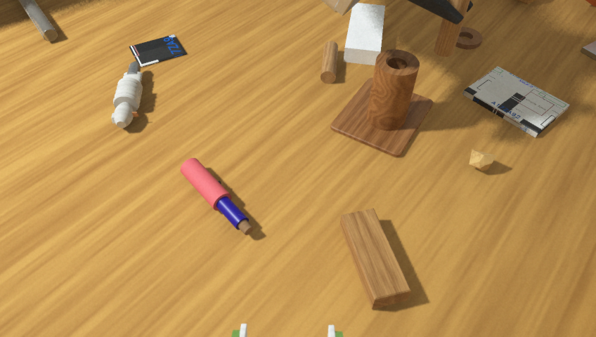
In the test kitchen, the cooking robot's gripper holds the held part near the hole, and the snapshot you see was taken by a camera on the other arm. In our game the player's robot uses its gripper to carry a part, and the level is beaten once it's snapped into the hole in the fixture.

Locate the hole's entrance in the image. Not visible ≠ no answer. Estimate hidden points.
(397, 62)
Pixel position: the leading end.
(443, 51)
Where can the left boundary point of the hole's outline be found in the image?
(388, 60)
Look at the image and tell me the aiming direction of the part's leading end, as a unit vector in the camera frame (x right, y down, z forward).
[-0.01, 0.65, 0.76]
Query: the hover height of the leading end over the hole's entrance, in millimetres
9.1 mm
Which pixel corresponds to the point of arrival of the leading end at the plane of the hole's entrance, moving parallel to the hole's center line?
(439, 63)
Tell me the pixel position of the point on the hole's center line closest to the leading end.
(400, 49)
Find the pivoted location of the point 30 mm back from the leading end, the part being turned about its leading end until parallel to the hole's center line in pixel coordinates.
(457, 4)
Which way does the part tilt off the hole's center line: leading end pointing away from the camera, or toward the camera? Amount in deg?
0.0°
